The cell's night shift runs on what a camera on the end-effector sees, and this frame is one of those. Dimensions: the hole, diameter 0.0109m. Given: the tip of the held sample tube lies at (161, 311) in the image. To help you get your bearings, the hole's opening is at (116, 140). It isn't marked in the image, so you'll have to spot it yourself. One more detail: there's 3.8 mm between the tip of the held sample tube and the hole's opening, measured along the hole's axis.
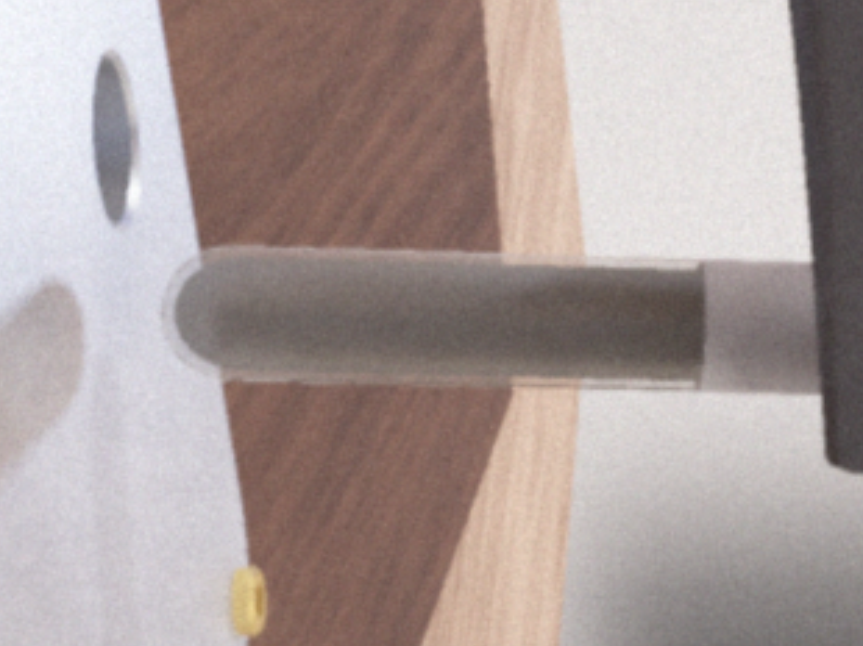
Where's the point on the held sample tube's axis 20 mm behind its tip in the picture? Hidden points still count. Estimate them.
(490, 320)

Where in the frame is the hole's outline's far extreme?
(138, 142)

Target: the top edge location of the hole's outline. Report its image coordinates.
(112, 54)

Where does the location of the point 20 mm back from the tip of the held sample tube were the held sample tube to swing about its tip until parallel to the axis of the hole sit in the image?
(487, 296)

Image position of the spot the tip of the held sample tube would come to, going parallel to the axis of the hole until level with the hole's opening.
(100, 314)

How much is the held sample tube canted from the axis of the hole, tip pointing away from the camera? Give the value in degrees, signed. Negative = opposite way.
-8.3

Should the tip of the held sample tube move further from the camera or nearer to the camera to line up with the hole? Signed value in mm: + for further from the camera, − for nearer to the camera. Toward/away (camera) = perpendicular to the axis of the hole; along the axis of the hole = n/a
6

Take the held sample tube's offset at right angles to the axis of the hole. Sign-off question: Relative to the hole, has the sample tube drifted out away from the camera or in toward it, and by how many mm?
In toward the camera, 6 mm

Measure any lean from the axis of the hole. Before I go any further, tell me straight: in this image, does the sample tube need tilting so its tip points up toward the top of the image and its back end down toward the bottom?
No

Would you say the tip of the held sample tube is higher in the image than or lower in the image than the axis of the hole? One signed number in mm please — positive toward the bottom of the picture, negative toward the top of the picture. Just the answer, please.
11
